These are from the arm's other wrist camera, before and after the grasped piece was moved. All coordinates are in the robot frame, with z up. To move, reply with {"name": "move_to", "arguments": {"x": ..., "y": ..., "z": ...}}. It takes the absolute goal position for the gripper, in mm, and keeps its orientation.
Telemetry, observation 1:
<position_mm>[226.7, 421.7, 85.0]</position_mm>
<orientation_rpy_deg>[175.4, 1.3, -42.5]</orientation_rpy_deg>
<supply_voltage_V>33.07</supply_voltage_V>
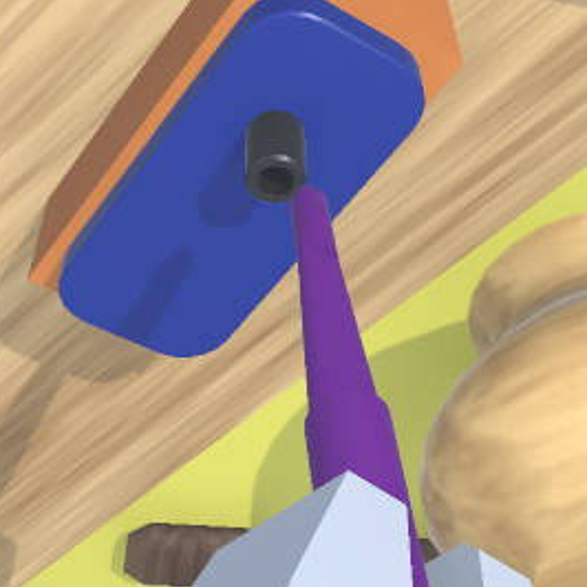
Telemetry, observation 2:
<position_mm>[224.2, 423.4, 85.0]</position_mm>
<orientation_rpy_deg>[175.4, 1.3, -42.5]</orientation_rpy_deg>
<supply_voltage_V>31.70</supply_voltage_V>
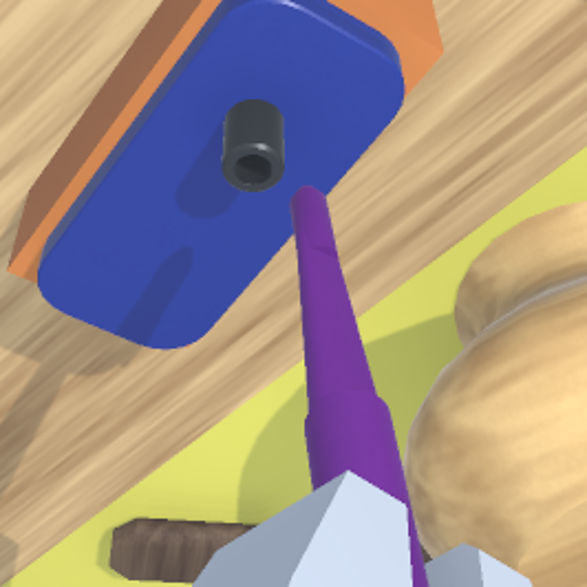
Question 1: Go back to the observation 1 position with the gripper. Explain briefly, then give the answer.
Now at [224.2, 423.4, 85.0]
Move by [2.5, -1.7, 0.0]
x: 224.2 + 2.5 = 226.7
y: 423.4 - 1.7 = 421.7
z: 85.0 + 0.0 = 85.0
Final answer: {"name": "move_to", "arguments": {"x": 226.7, "y": 421.7, "z": 85.0}}
